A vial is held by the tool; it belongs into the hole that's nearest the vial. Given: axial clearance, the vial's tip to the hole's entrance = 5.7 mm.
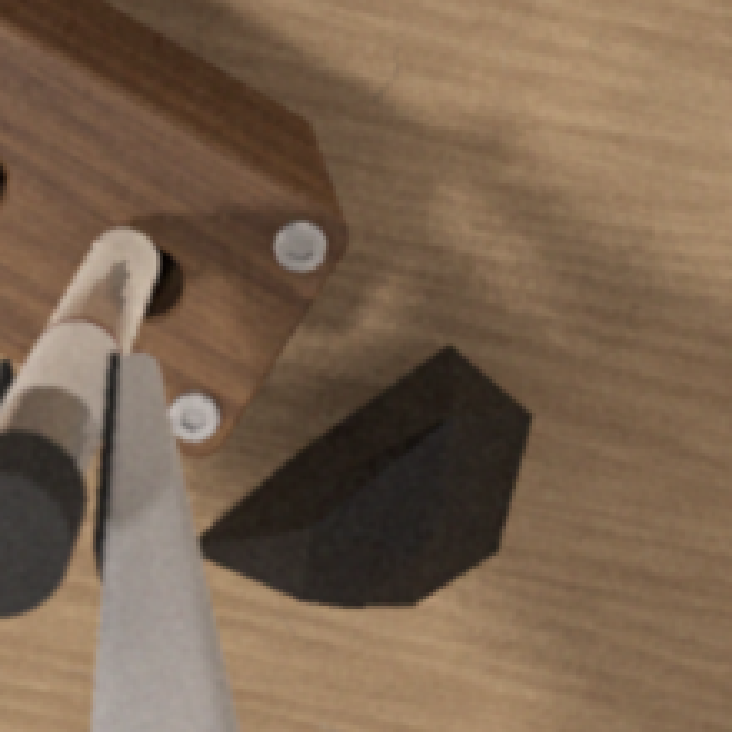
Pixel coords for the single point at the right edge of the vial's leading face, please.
(155, 265)
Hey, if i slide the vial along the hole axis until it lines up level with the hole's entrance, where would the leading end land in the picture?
(125, 247)
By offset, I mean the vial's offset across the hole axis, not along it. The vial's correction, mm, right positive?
3.2 mm
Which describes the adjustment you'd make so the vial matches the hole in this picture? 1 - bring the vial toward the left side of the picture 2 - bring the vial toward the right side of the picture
2
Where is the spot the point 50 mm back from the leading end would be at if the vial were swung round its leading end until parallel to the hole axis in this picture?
(99, 434)
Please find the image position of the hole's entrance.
(148, 284)
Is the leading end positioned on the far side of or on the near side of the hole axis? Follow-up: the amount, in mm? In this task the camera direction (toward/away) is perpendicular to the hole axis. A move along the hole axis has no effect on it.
near side, 4.4 mm
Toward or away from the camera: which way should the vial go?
Away from the camera
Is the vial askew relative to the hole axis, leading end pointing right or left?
right
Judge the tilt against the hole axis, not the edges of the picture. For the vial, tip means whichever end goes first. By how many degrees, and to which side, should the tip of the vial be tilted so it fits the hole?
4° to the left
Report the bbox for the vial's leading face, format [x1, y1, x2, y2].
[92, 230, 155, 292]
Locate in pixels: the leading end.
(124, 261)
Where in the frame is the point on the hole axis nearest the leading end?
(146, 299)
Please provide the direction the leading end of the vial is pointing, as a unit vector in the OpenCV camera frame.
[0.04, -0.10, 0.99]
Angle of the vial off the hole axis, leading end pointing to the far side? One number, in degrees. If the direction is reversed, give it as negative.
4
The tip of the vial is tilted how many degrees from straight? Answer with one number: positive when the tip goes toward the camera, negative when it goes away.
-4°
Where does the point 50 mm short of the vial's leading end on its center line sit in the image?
(63, 394)
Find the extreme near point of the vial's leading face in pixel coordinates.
(127, 230)
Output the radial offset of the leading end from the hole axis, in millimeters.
5.4 mm
